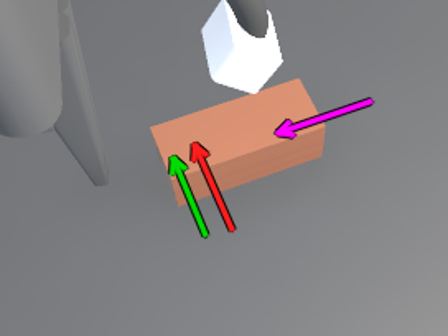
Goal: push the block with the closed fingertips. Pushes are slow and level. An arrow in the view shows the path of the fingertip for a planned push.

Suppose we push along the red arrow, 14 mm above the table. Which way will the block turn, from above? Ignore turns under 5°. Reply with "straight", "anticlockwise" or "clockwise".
clockwise

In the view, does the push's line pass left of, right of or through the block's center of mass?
Left of it

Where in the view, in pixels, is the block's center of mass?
[238, 142]

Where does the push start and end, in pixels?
From [231, 229] to [195, 145]
